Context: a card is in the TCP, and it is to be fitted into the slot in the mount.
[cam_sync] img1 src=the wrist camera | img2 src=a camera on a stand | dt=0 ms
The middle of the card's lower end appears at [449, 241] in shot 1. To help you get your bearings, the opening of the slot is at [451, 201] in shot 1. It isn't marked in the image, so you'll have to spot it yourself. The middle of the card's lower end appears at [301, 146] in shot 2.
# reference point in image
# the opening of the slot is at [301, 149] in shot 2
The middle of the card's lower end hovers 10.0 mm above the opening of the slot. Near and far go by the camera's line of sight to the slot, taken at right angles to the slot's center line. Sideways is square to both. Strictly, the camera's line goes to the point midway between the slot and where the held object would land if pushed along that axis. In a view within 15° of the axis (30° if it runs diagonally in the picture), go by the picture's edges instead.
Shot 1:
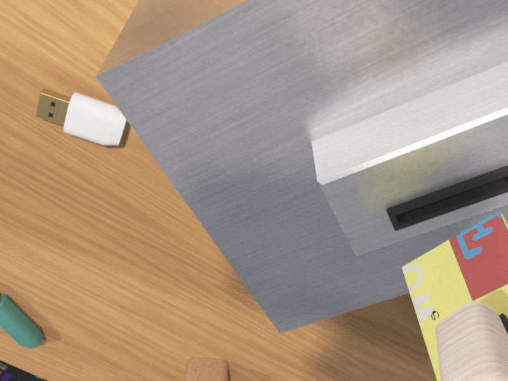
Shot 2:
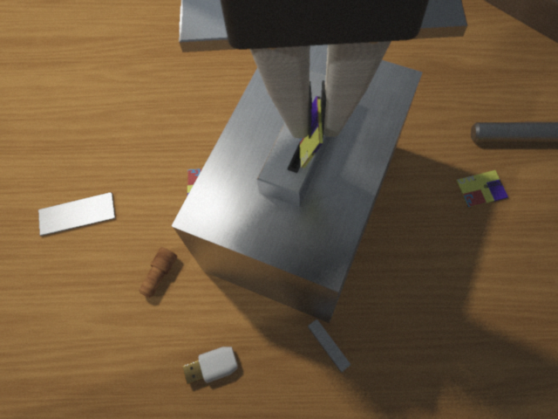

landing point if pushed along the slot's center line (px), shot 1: [437, 212]
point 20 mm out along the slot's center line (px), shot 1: [481, 264]

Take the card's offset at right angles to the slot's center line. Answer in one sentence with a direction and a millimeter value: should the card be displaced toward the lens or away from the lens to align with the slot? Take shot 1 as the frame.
It should be displaced 1.4 mm toward the lens.
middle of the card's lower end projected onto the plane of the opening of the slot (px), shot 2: [301, 155]
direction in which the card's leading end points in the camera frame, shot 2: [-0.22, 0.26, 0.94]
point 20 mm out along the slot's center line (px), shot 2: [301, 129]
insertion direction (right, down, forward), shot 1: [0.00, -0.60, 0.80]

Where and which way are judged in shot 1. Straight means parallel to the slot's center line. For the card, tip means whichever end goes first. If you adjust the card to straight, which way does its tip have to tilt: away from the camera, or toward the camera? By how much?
Away from the camera, 16.4 degrees

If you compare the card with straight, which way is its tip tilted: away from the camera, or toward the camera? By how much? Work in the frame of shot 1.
Toward the camera, 16.4 degrees

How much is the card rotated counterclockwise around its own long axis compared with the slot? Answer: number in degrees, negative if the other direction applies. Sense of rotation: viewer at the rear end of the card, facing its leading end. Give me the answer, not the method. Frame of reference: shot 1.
+25.1

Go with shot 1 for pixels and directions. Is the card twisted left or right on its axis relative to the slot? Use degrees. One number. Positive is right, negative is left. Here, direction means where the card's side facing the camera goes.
-25.1
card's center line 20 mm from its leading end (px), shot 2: [312, 130]
